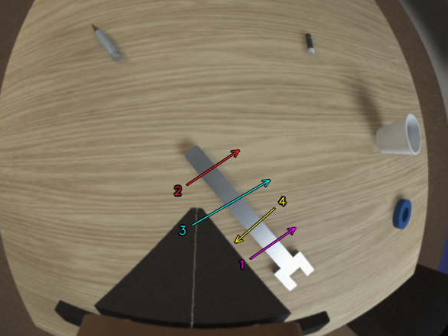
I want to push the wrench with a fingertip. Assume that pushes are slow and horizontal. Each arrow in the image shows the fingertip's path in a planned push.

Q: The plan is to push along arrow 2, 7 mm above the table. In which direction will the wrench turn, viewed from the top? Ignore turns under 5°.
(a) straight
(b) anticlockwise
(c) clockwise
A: c
